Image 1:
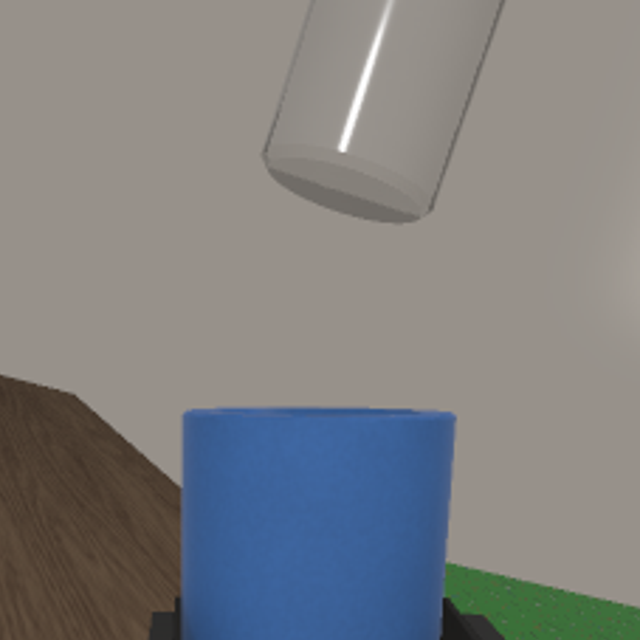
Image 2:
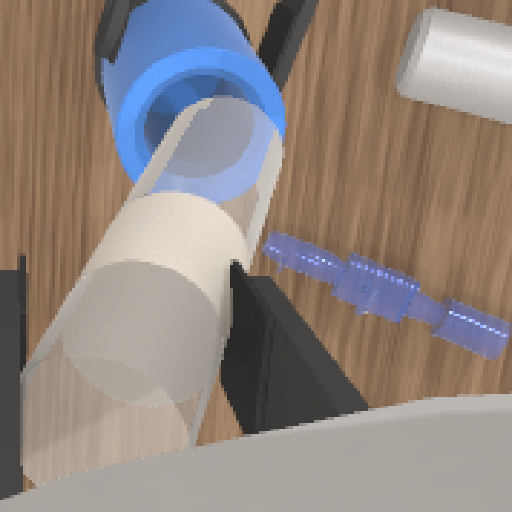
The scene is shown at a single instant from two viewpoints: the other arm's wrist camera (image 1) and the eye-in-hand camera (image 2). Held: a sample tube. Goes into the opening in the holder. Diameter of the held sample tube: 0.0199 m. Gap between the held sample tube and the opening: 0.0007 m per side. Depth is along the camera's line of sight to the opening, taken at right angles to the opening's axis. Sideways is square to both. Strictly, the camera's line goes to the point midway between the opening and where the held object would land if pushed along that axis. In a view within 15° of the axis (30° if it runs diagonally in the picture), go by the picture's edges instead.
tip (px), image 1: (343, 192)
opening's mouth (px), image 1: (317, 411)
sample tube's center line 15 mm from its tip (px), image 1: (391, 50)
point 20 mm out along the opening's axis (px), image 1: (324, 233)
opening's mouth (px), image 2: (200, 131)
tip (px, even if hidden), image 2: (224, 151)
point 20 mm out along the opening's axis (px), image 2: (217, 171)
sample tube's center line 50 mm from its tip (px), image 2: (166, 278)
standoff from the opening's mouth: 24 mm
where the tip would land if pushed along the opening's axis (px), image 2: (203, 104)
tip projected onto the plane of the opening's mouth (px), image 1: (334, 413)

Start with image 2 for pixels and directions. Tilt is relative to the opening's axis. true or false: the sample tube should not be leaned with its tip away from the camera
true

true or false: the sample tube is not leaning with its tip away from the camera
false

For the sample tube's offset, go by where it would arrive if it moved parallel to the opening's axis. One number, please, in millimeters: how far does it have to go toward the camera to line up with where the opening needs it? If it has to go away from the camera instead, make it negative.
-5 mm

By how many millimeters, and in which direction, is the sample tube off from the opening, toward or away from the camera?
5 mm toward the camera

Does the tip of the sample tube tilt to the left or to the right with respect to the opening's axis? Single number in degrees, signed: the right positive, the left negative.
+16

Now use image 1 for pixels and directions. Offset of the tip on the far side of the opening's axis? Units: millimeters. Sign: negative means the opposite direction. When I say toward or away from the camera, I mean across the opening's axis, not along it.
-5

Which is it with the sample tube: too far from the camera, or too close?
Too close to the camera, 5 mm.
